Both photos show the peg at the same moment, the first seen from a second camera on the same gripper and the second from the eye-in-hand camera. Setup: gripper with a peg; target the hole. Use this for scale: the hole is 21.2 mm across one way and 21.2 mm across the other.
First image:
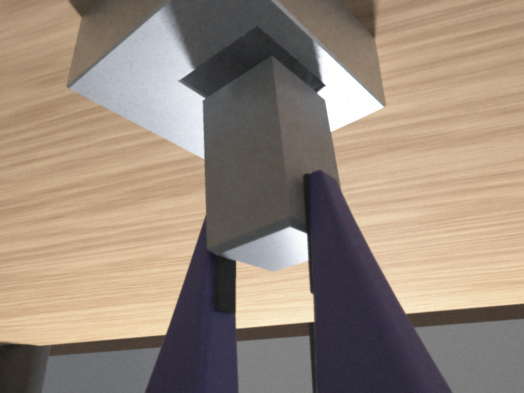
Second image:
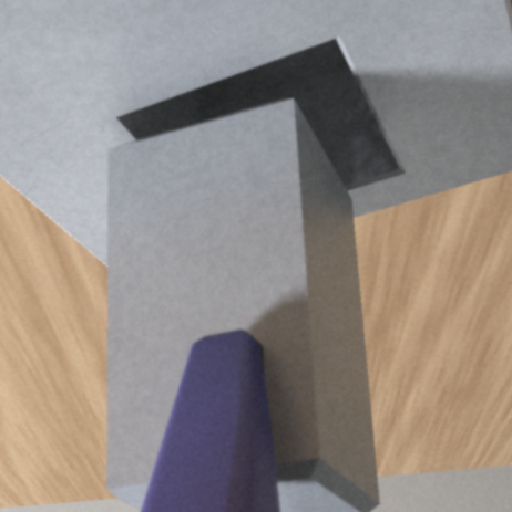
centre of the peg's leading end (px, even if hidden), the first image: [264, 95]
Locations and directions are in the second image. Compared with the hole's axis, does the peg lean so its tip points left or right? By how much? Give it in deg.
right, 2 degrees
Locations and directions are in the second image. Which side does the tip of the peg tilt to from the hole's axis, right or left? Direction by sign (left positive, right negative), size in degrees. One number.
-2
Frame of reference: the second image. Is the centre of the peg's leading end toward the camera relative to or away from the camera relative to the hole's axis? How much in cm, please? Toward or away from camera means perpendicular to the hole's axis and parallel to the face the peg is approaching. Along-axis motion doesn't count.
away, 0.12 cm
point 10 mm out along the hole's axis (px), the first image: [253, 122]
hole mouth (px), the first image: [253, 83]
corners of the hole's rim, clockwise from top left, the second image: [122, 118], [336, 41], [400, 172], [219, 227]
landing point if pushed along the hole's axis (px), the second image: [235, 157]
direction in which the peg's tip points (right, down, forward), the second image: [-0.05, -0.94, 0.33]
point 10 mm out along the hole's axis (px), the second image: [278, 232]
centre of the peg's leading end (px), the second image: [236, 165]
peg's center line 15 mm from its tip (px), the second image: [242, 301]
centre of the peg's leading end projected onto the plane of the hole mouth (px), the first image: [264, 92]
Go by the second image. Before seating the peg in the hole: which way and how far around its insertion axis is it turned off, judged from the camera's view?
clockwise 2°
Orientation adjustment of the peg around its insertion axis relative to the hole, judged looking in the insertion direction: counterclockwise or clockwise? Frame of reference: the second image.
counterclockwise
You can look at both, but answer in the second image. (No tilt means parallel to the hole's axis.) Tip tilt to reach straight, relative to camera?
3° away from the camera.
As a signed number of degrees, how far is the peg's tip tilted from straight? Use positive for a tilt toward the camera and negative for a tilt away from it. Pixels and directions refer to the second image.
+3°
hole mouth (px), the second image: [270, 147]
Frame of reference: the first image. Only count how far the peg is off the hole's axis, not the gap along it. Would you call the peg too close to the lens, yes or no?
No
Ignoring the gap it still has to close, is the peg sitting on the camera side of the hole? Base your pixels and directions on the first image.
No
